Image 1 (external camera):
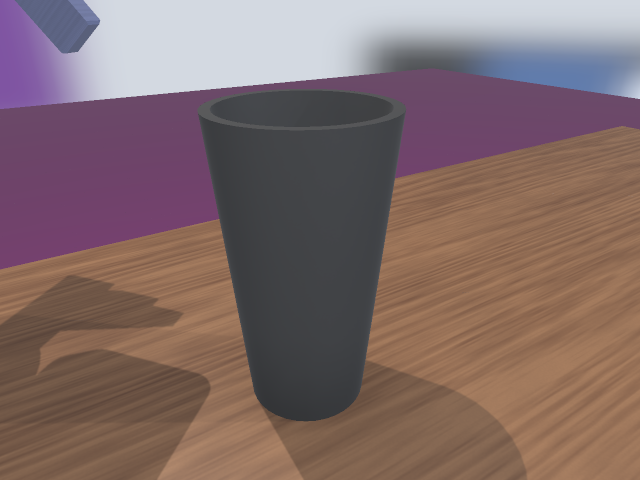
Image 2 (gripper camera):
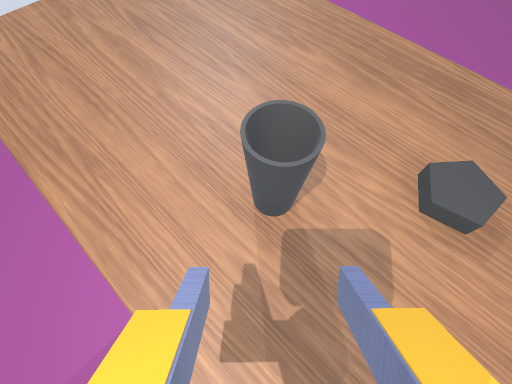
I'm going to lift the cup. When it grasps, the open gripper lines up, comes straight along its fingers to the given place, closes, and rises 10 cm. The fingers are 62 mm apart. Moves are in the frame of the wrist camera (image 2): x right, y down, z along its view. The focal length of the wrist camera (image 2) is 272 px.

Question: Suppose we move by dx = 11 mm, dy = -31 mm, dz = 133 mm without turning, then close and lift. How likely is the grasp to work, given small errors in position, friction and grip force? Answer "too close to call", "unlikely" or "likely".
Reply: too close to call

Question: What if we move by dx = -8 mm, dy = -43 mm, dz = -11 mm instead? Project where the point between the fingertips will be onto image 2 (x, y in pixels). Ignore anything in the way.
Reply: (256, 196)

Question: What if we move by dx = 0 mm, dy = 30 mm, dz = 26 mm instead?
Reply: (270, 320)

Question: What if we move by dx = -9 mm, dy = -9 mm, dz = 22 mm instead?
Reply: (255, 255)

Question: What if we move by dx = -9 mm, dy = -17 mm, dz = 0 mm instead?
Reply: (254, 249)
